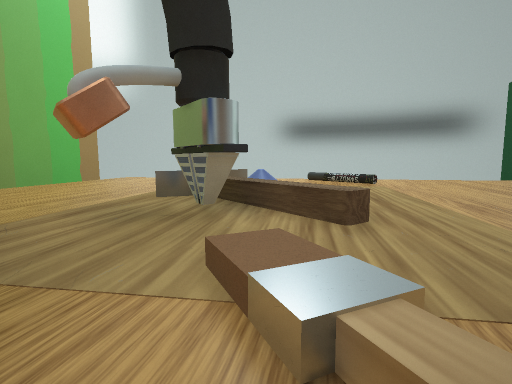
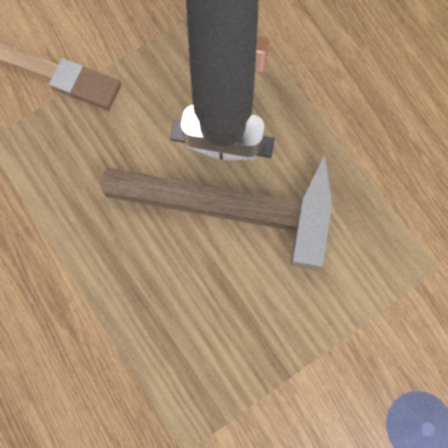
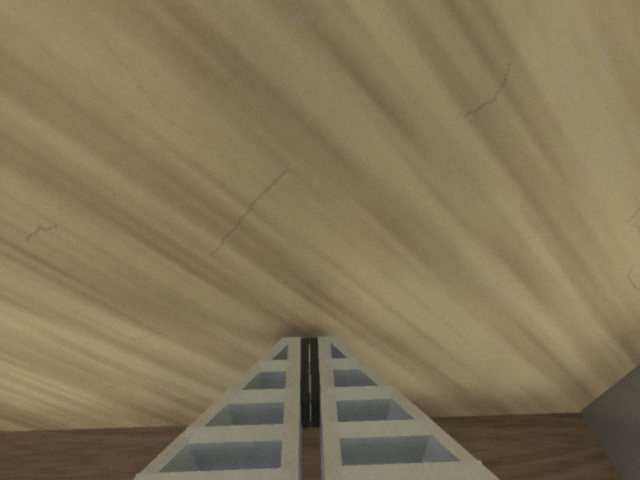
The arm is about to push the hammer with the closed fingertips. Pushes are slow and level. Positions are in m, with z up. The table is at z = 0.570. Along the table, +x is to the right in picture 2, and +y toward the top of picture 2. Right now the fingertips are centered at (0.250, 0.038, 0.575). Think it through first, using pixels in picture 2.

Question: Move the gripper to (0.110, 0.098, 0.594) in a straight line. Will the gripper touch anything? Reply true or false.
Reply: Path of the gripper's tip: (222, 154) to (93, 95)
Height above the table: 0.005 m to 0.024 m
Nothing is in the way.
Answer: false
